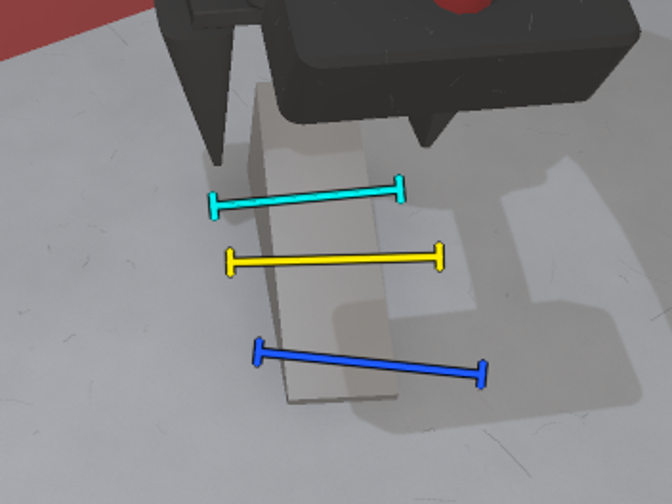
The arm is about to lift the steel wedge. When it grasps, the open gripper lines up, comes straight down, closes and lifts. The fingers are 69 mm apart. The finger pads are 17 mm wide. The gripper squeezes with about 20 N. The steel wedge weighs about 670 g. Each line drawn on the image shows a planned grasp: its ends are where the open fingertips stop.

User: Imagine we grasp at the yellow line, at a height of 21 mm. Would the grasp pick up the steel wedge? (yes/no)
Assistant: no
